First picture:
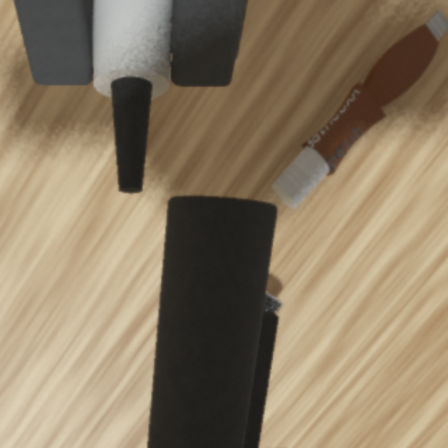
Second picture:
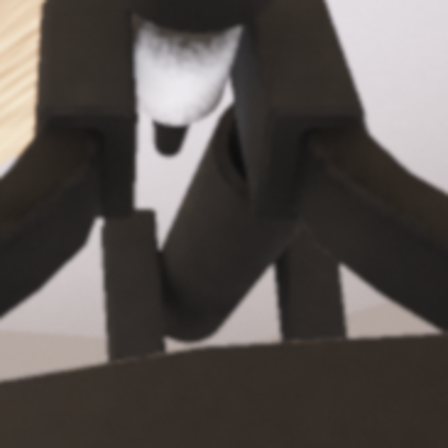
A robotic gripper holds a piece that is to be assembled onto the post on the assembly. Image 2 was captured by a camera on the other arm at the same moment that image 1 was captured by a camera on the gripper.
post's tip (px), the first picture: [130, 190]
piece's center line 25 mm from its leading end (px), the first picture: [198, 416]

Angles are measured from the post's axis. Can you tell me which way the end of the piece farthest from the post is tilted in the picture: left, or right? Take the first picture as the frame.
Left
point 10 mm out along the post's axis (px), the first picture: [129, 283]

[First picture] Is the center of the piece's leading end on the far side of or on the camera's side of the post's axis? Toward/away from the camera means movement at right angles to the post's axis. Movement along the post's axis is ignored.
far side

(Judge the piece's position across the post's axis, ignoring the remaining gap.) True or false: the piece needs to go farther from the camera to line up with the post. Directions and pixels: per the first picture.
False
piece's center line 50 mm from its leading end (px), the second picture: [194, 284]
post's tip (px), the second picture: [168, 144]

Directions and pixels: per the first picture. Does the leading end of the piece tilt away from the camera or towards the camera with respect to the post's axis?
towards

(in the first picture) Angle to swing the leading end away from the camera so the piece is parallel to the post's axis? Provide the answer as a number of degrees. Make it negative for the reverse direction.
7
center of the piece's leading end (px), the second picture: [278, 147]
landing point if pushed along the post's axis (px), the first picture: [223, 192]
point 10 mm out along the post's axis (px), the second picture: [161, 193]
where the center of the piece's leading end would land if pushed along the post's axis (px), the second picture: [280, 141]
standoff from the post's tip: 1.0 mm
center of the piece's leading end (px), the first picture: [222, 202]

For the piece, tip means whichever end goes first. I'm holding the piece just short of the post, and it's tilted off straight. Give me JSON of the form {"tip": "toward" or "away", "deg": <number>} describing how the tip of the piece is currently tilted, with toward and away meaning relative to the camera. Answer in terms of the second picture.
{"tip": "toward", "deg": 6}

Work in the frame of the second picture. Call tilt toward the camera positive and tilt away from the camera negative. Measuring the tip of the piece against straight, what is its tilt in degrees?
+6°
